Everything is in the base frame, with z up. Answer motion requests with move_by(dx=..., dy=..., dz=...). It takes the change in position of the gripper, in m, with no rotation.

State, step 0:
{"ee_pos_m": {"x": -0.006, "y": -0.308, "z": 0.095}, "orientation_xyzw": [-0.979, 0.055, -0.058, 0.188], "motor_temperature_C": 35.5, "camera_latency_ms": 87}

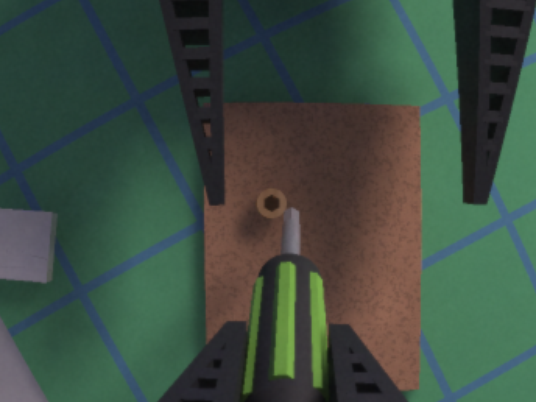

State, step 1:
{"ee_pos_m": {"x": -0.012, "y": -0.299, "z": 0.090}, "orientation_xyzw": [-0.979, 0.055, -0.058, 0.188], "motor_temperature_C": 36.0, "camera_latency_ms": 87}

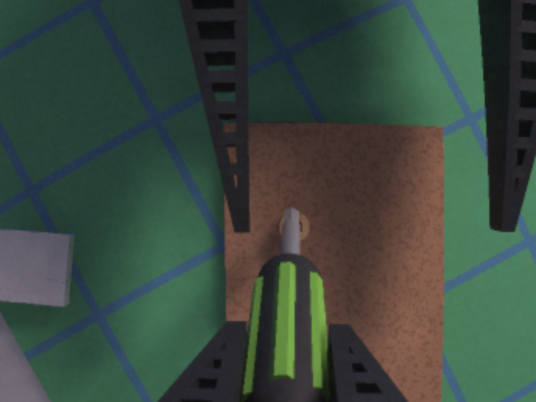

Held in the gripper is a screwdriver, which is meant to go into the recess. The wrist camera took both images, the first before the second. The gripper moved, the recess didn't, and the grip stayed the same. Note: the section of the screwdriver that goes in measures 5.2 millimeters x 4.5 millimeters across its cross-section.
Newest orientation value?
[-0.979, 0.055, -0.058, 0.188]
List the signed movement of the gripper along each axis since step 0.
{"x": -0.006, "y": 0.009, "z": -0.005}
